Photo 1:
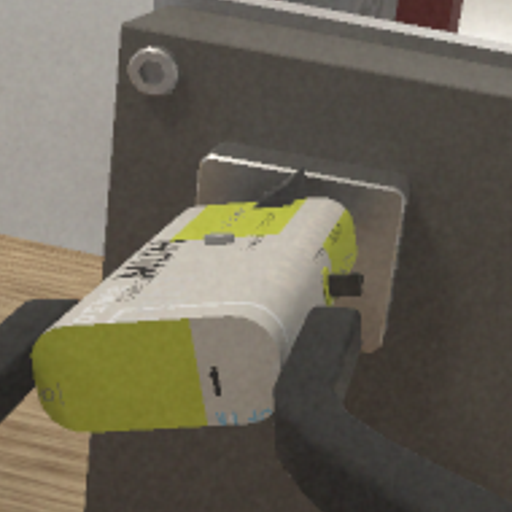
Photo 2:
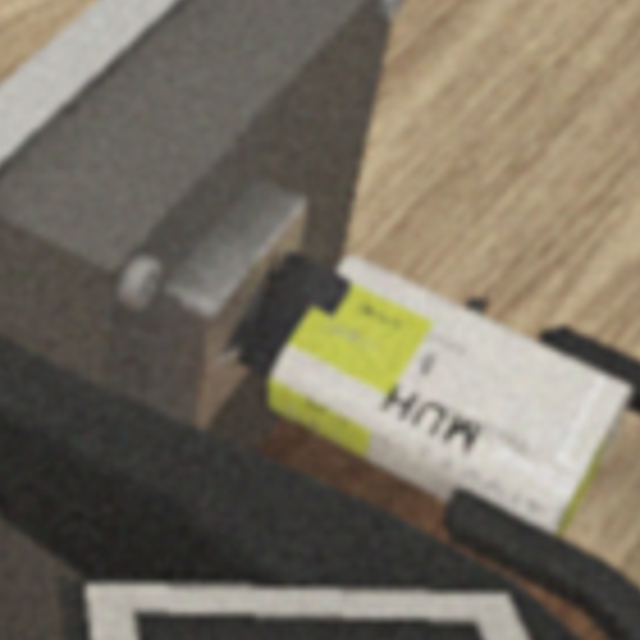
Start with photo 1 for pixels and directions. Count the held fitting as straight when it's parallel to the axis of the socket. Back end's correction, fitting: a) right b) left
a

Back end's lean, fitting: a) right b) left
b

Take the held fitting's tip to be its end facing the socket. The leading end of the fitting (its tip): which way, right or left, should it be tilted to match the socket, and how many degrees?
Left, 2°

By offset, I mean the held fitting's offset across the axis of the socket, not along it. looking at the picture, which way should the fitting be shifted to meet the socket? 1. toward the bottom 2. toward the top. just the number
1

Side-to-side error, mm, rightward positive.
-0.9 mm

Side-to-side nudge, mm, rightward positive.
0.9 mm

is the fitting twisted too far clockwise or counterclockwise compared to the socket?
counterclockwise
